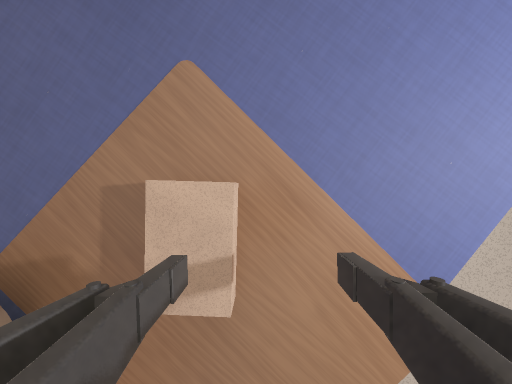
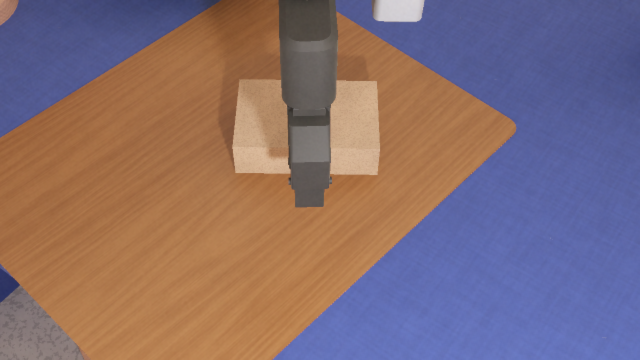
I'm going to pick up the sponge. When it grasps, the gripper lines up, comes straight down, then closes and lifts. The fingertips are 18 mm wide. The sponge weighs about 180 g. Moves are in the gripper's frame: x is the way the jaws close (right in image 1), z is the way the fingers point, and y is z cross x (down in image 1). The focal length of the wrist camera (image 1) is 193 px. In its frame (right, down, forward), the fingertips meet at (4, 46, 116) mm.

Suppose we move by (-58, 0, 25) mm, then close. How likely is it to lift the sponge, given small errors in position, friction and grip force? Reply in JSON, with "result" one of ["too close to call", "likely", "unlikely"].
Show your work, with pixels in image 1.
Open fingertips: (123, 256) and (243, 254)
Their height above the table: 38 mm
Way in: clear.
Between the pads: nothing. They close 8 mm short of it.
Answer: {"result": "unlikely"}

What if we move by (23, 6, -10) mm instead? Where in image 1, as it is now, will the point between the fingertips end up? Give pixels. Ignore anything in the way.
(304, 286)

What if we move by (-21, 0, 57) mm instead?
(238, 242)

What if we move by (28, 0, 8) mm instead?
(305, 262)

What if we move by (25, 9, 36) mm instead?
(293, 259)
